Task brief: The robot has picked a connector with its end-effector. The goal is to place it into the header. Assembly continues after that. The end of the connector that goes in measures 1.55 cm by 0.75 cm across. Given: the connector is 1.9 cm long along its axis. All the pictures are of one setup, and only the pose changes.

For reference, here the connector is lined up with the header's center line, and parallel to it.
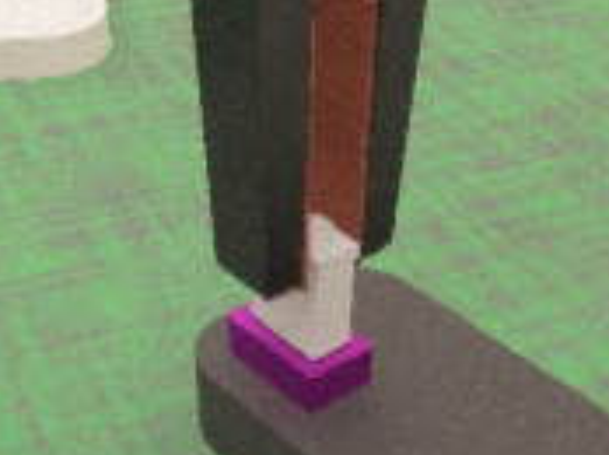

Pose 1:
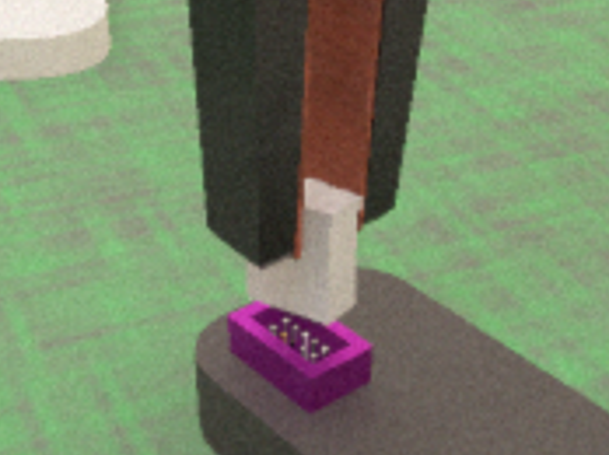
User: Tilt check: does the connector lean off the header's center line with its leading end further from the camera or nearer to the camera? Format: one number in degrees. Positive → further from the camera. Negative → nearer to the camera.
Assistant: -6

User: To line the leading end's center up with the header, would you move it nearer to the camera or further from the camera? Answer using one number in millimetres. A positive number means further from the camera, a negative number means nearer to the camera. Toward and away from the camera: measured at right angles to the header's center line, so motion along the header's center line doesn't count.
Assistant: 0.0

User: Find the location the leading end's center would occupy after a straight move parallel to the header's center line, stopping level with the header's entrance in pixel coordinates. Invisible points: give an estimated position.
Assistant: [300, 330]

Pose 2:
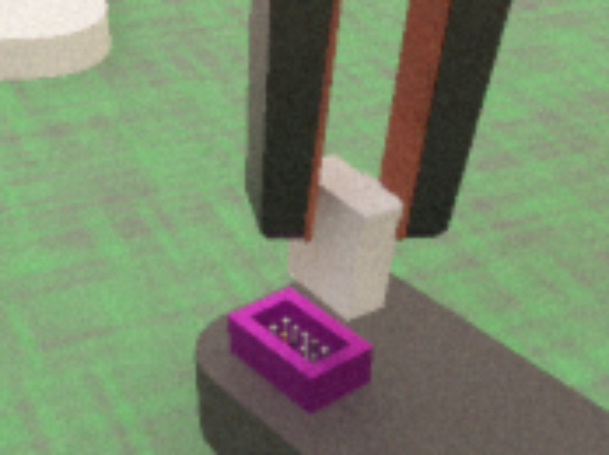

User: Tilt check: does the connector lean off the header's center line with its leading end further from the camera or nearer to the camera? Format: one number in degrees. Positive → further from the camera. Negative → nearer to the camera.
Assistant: -2

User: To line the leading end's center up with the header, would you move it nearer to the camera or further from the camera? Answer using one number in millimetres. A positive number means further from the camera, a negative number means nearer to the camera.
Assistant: -2.6

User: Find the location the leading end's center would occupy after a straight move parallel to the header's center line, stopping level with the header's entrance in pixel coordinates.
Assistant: [332, 322]

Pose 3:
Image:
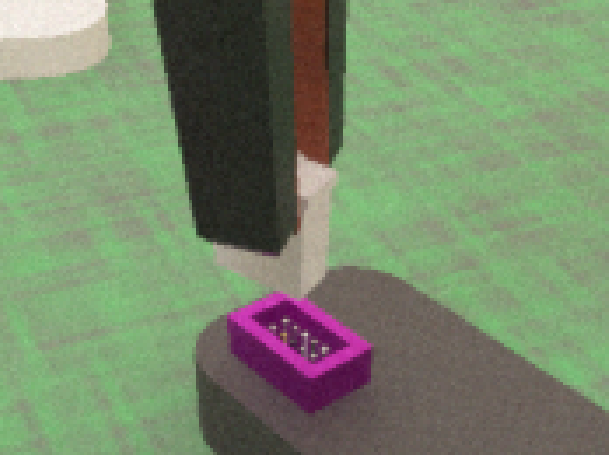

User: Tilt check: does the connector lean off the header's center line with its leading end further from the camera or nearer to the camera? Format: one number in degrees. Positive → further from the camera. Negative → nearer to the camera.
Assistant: 5

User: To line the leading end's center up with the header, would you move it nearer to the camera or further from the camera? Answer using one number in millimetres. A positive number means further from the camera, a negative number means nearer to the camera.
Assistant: 0.7

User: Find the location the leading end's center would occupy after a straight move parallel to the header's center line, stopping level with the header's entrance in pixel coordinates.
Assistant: [270, 332]

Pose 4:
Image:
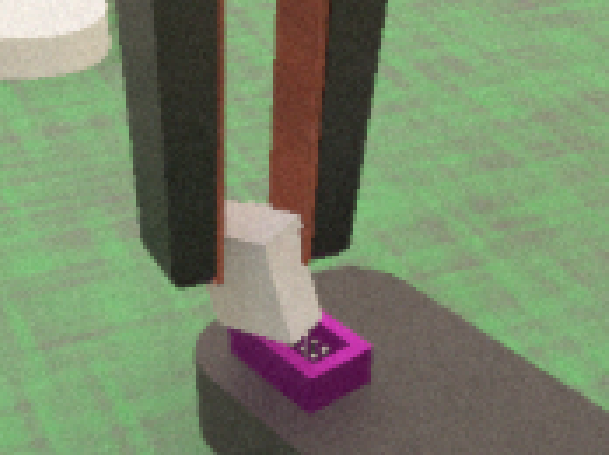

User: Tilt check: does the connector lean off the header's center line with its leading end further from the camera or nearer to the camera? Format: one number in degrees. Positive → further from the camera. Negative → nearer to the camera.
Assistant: -1

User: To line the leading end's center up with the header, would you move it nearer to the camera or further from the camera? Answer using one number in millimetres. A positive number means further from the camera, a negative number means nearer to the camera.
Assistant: 2.7

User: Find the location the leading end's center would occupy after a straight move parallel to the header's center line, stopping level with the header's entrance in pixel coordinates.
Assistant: [270, 339]

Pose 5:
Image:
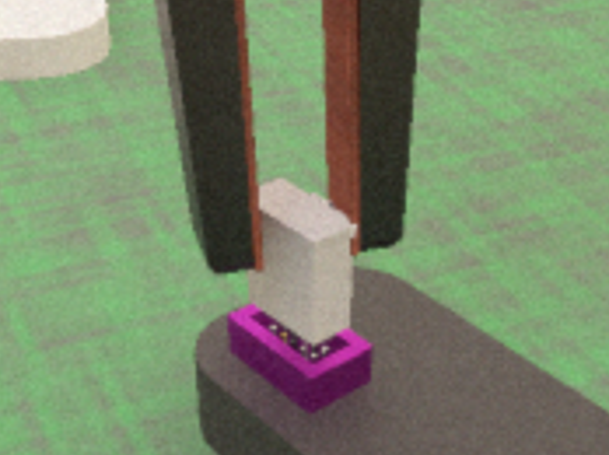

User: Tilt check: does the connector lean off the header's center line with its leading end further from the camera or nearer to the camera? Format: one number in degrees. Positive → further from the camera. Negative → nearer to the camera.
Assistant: 0

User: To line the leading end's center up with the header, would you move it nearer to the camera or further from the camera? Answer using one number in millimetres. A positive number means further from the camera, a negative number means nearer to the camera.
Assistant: 3.5

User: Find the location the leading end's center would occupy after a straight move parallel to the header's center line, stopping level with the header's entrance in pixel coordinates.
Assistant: [298, 343]
